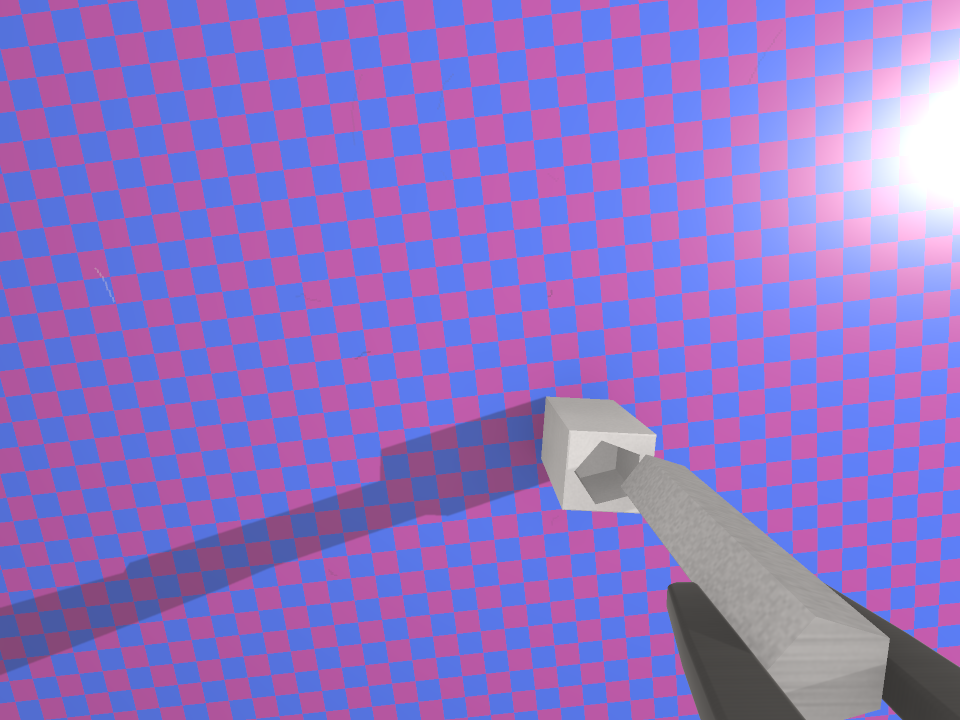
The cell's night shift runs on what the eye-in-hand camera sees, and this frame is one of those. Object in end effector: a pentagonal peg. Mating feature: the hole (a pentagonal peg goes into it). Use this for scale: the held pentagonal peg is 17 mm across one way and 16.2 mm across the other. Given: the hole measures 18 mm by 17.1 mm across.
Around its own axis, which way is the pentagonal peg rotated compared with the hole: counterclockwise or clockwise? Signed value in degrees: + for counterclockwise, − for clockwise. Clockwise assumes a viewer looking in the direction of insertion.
4
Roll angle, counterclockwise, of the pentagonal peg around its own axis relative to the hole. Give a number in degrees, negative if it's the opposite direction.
4
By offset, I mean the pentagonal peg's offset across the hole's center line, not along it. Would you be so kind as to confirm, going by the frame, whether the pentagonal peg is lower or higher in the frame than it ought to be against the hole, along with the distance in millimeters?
Lower, 1 mm
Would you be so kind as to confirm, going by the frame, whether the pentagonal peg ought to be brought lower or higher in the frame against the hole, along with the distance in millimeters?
Higher, 1 mm
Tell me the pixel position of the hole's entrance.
(609, 473)
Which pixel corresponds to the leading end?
(655, 485)
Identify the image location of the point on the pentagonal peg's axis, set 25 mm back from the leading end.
(700, 535)
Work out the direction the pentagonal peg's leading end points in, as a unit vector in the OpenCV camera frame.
[0.00, -0.15, 0.99]
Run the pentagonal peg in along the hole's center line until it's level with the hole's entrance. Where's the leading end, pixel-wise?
(647, 477)
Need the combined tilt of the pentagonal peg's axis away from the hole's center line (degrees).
0°
